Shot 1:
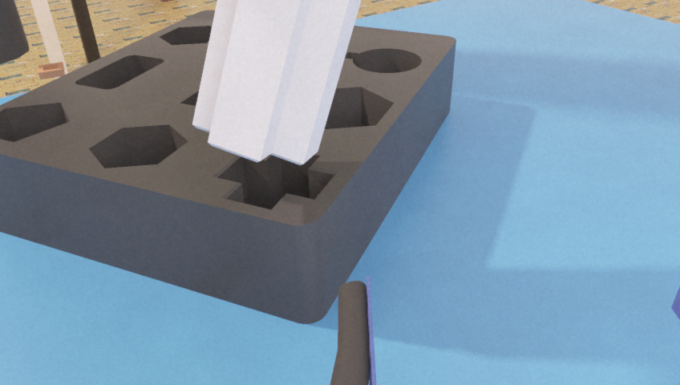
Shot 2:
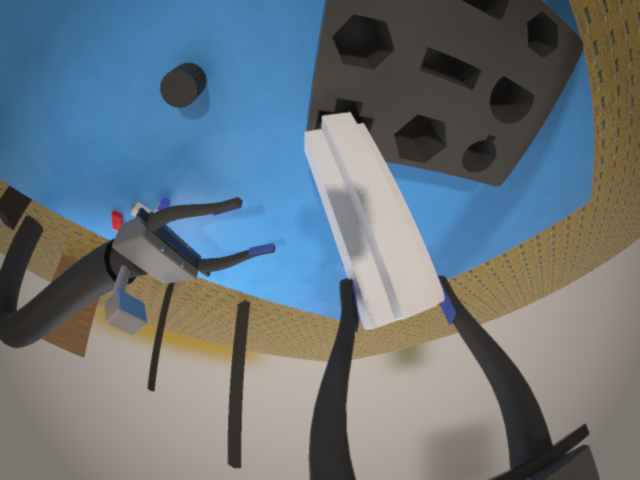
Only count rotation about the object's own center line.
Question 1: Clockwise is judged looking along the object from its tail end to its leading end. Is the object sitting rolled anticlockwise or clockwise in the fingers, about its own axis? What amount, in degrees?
2° clockwise

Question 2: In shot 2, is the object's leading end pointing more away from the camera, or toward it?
Away

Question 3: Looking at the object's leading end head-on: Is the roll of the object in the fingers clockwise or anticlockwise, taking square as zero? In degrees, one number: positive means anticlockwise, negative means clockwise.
2
